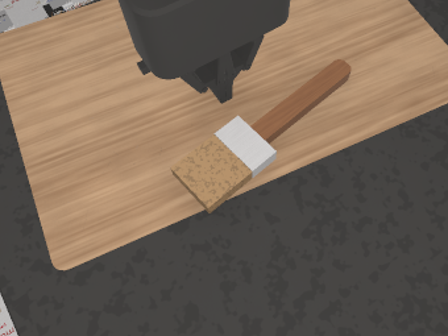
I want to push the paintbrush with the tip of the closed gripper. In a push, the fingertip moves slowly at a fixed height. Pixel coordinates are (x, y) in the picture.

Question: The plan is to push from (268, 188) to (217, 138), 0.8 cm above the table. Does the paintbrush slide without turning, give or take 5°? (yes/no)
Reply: no
